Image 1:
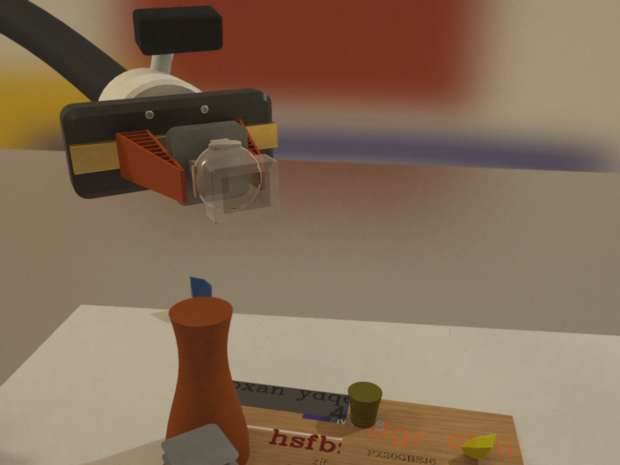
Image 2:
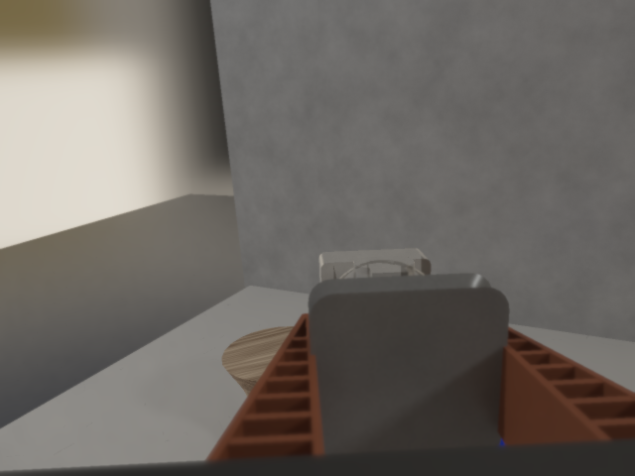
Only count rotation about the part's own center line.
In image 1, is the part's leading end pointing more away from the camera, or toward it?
toward
